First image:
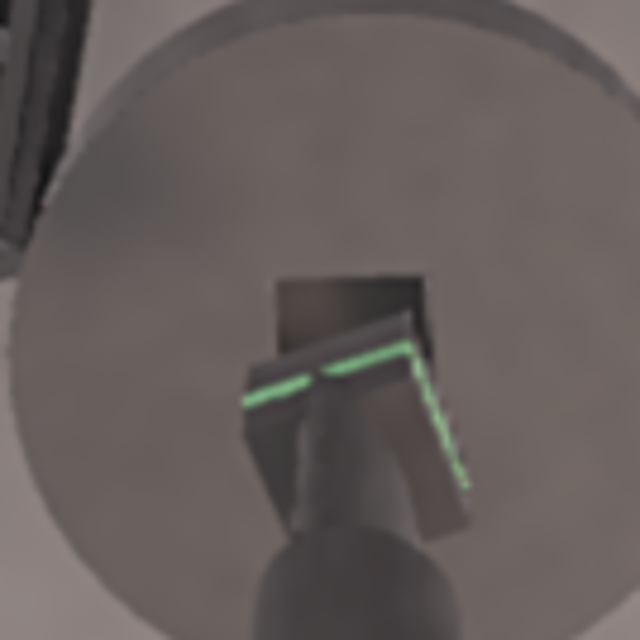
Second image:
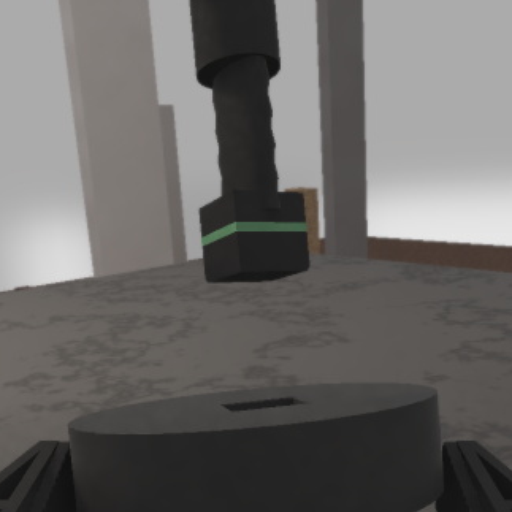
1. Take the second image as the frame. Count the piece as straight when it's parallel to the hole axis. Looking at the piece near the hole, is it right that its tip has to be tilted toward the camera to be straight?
No

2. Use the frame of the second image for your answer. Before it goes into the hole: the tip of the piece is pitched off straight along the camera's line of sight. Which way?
Toward the lens

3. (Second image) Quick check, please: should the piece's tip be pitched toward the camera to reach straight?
No

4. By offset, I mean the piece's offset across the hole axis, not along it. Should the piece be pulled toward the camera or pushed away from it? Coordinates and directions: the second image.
pushed

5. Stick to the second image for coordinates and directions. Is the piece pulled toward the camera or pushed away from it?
pulled
